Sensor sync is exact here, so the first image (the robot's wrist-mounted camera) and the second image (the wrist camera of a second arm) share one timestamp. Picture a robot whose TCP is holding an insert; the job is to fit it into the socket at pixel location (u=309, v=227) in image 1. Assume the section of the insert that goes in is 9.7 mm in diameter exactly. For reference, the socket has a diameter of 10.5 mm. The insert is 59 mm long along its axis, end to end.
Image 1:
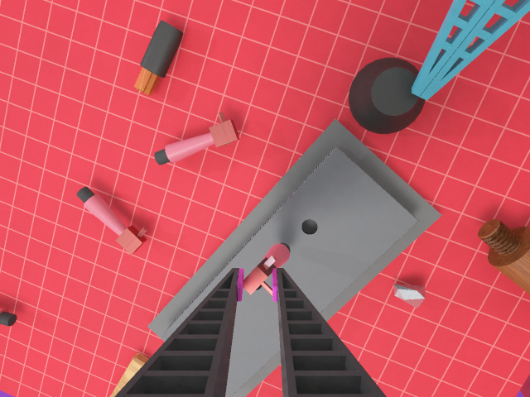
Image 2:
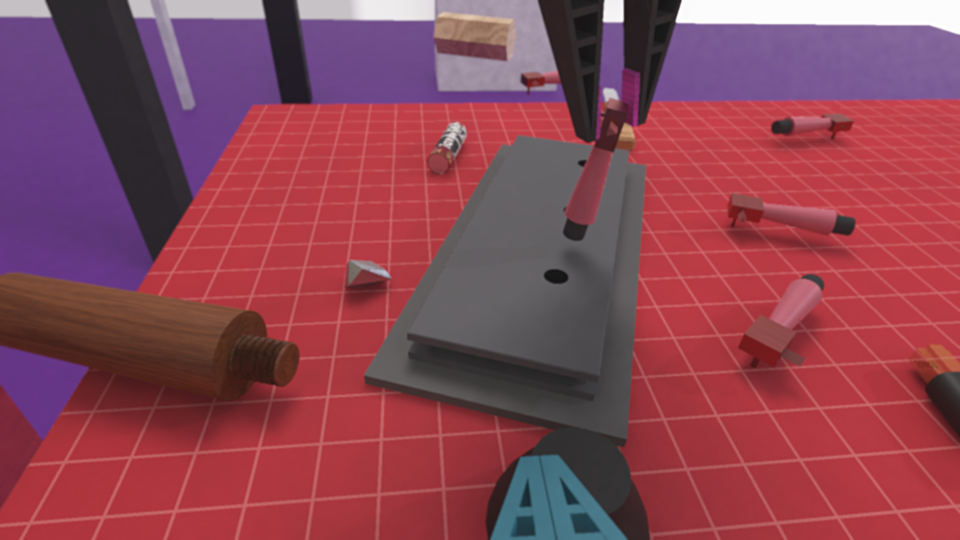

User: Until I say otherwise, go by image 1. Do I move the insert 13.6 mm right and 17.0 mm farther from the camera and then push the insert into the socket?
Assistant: No. That move goes the wrong way. Tilt the insert's rear end 9 degrees right, pivoting on its leading end. Move the insert 13.6 mm right and 17.0 mm closer to the camera. Then push it straight in.
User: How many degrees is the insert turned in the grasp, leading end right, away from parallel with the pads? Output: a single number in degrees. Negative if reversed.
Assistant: +17
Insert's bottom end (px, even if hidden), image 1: [283, 249]
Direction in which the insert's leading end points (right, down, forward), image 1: [0.30, -0.12, 0.95]
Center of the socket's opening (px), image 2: [556, 276]
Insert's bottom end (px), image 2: [573, 235]
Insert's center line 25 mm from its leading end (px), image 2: [590, 184]
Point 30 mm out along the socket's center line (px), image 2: [565, 214]
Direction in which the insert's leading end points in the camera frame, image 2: [-0.19, 0.79, 0.58]
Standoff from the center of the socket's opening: 7.8 mm
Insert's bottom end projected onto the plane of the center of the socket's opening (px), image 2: [570, 249]
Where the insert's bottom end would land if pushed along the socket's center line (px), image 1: [284, 246]
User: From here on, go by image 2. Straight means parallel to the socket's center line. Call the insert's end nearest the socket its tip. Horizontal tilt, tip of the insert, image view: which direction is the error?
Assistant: Left
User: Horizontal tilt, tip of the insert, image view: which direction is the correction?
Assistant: Right
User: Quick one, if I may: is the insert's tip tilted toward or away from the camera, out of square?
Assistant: Toward
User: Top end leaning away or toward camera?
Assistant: away
